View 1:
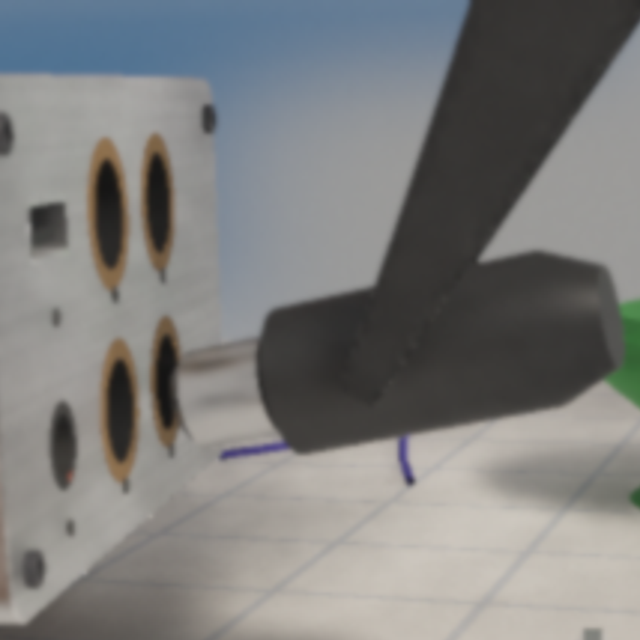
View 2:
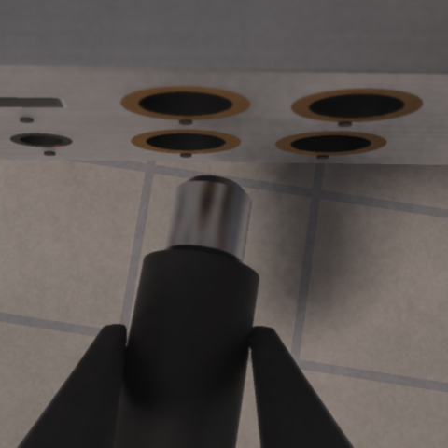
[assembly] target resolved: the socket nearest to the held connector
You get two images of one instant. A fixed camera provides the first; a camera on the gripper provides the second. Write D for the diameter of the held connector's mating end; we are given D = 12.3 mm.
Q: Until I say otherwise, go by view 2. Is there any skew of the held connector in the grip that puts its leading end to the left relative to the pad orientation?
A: no

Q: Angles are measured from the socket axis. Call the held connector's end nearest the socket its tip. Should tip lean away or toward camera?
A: toward

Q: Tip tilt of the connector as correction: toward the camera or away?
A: As correction, the tip should be tilted 12° toward the camera.

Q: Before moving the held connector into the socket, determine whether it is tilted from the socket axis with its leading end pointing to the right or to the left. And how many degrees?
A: 9 degrees right

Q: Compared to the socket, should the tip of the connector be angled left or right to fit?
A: Left.

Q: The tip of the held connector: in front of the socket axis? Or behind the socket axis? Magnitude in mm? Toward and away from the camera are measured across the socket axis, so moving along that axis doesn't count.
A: 0.1 mm in front
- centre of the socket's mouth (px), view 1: [120, 410]
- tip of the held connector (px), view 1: [186, 403]
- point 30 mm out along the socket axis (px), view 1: [364, 411]
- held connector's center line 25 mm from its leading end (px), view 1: [376, 364]
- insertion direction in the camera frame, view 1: [-0.98, -0.03, 0.19]
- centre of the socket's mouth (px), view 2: [185, 142]
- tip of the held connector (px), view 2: [215, 186]
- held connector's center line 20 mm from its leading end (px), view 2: [194, 308]
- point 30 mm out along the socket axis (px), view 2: [183, 332]
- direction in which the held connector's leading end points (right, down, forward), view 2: [0.16, -0.91, 0.39]
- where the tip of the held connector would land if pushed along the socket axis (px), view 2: [215, 142]
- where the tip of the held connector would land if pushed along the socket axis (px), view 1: [130, 403]

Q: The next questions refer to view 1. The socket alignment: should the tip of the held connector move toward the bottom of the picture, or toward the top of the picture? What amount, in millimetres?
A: 0.9 mm down

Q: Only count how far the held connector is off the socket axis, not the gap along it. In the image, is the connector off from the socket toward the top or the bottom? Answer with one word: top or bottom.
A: top
